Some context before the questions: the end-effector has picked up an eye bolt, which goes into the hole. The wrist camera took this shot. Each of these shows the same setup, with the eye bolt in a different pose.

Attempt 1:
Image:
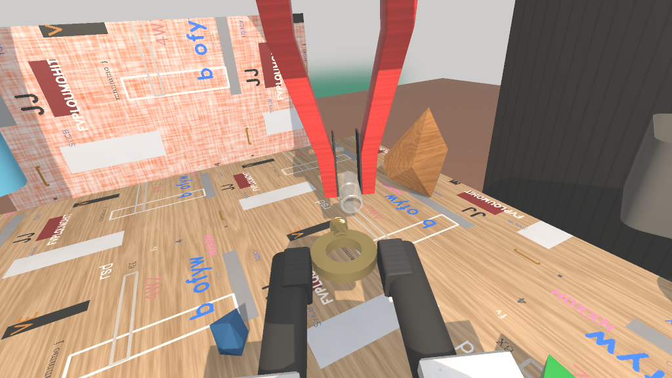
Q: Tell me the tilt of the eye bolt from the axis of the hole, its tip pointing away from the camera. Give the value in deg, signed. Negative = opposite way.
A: 5
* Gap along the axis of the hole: 12.4 mm

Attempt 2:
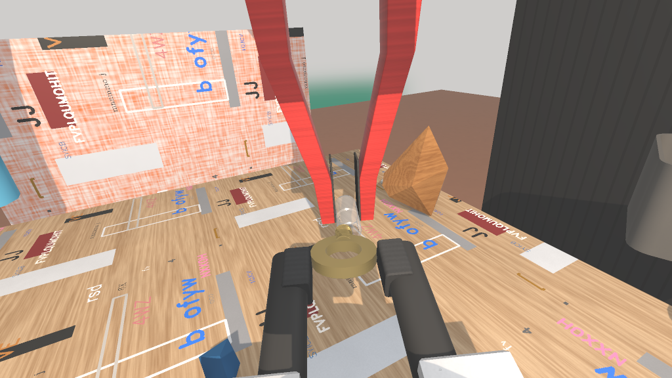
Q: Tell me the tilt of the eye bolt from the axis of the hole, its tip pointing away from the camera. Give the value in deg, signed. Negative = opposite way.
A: 15
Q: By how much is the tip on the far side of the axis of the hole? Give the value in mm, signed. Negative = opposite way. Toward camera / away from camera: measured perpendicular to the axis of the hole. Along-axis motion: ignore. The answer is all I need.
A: -1.8
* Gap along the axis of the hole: 1.1 mm

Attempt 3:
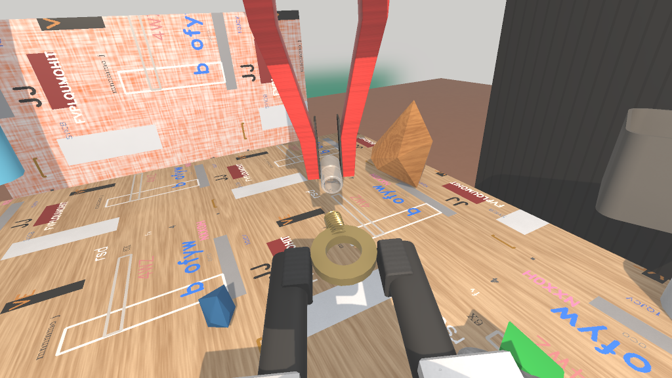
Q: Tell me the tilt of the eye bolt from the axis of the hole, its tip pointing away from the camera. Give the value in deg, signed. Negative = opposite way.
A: -7
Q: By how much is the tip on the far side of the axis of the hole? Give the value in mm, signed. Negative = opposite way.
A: -1.7
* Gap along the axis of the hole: 26.9 mm

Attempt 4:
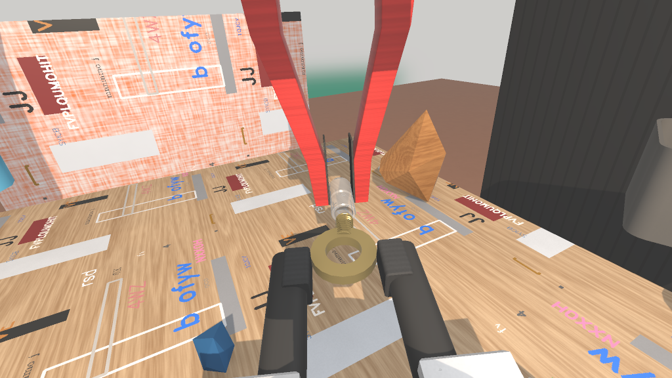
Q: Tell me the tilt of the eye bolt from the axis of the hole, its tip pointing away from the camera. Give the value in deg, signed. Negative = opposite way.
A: 0
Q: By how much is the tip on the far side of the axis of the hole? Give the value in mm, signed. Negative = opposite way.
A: 0.2
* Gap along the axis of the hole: 3.3 mm

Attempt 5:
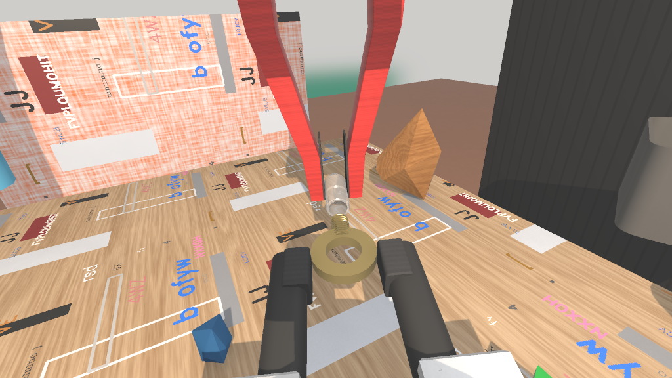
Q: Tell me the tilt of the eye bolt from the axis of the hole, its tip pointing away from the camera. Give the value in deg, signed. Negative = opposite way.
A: 0
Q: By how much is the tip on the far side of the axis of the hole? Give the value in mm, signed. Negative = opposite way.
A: 0.0
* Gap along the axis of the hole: 8.1 mm

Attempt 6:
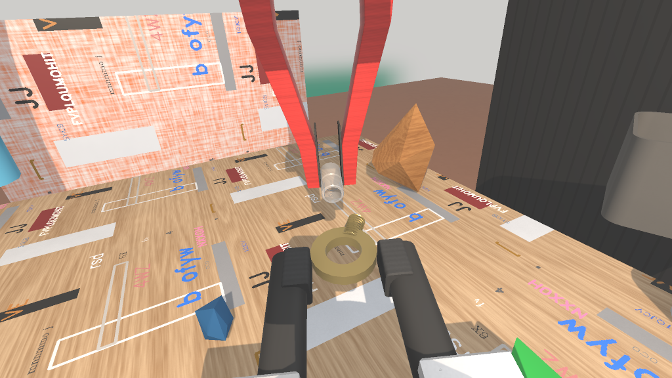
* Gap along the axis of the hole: 21.3 mm

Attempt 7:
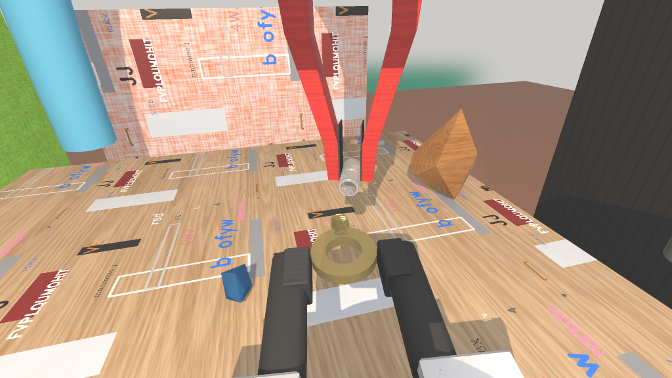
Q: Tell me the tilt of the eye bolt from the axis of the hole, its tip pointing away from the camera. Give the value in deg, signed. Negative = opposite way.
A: 3
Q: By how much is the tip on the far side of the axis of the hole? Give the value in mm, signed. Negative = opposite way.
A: -4.4
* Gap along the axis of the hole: 30.7 mm

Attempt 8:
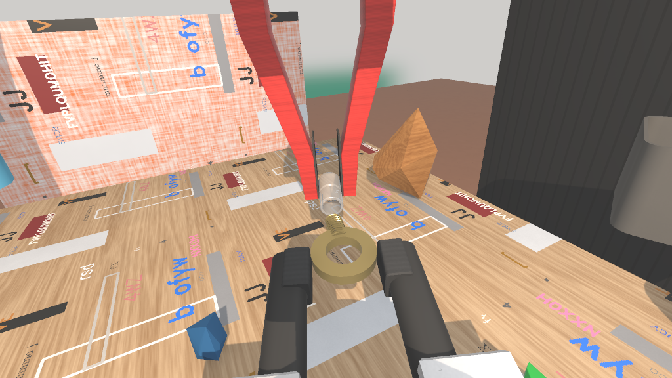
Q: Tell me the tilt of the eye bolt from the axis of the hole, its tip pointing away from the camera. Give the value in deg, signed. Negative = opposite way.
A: -1
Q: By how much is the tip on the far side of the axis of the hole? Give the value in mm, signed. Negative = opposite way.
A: 0.0
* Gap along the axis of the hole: 9.6 mm
